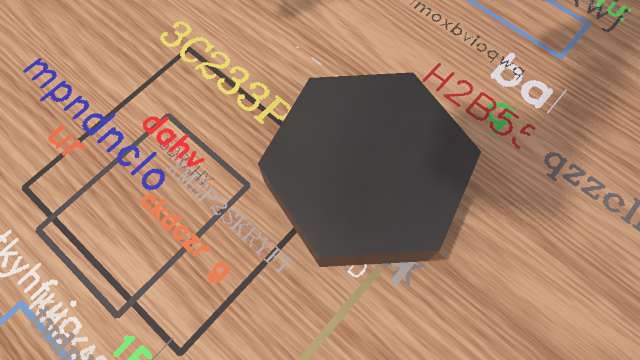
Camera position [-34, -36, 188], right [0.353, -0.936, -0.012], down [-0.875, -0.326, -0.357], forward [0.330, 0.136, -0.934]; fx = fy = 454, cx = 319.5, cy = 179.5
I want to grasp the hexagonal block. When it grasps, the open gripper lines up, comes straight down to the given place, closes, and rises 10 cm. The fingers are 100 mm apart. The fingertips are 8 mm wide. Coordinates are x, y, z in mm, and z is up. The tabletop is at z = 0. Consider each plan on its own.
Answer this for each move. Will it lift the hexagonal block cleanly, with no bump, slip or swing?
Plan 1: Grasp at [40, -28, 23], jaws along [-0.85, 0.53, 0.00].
No.
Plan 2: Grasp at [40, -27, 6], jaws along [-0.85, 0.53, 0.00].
Yes.
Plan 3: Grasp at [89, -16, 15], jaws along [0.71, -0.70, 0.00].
No.
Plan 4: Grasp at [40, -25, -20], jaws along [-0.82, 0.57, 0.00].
No.
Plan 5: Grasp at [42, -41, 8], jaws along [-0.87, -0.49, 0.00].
Yes.
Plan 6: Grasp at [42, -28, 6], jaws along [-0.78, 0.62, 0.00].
Yes.
